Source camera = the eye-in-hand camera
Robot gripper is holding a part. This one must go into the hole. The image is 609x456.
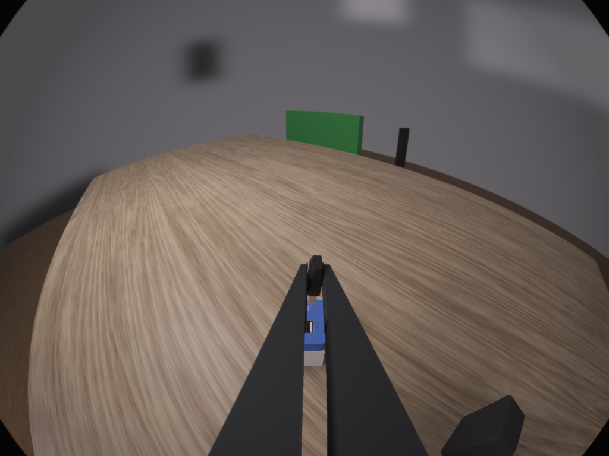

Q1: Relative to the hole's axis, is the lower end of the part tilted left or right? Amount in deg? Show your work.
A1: Lower end at [311, 297]
30 mm back along its center line: [316, 266]
If it were straight, that would be at [312, 266]
The difference has a component of 4.1 px right
At about 1.65 px/mm, that's 4.1 / 1.65 = 2.5 mm
Its top leans asin(2.5 / 30) = 5° that way, so its lower end points left
Answer: 5 degrees left
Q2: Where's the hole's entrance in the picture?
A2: [310, 326]
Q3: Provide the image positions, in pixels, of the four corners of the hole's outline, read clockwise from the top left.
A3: [307, 320], [312, 320], [312, 332], [307, 332]
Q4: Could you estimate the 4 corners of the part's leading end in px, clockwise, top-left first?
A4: [308, 291], [314, 291], [314, 304], [307, 304]
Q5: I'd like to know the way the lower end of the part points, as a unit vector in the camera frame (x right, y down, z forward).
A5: [-0.09, 0.84, 0.53]
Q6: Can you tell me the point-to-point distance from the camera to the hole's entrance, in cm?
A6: 19.1 cm
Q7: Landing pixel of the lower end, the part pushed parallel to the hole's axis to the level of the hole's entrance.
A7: [310, 328]
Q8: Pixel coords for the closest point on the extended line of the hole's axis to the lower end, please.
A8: [311, 295]
